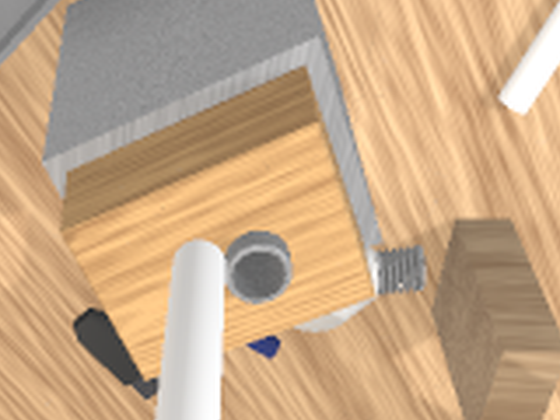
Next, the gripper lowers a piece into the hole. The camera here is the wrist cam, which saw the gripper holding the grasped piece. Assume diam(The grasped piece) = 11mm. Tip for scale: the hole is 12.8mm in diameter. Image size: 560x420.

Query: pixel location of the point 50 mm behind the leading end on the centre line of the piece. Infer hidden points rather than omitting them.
[188, 406]

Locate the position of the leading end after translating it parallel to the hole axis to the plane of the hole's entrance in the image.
[196, 209]

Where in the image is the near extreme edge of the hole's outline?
[257, 251]

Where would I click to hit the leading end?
[199, 264]

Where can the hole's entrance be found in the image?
[259, 275]

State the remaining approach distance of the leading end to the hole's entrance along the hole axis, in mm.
22.2 mm

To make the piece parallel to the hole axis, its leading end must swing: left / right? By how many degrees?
Left, 3 deg

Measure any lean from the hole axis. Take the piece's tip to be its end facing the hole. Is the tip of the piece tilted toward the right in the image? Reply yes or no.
yes

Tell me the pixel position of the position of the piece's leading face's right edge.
[225, 262]

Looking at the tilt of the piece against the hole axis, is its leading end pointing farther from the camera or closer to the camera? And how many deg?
Farther, 4 deg

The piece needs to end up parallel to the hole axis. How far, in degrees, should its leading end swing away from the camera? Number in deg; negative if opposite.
-4

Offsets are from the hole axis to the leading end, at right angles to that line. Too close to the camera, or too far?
Too close.

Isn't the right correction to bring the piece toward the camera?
No

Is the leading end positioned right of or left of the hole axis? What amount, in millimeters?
Left, 12.9 mm

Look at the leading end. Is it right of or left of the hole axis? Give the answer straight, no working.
Left

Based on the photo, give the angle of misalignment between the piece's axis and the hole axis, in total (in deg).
5 deg
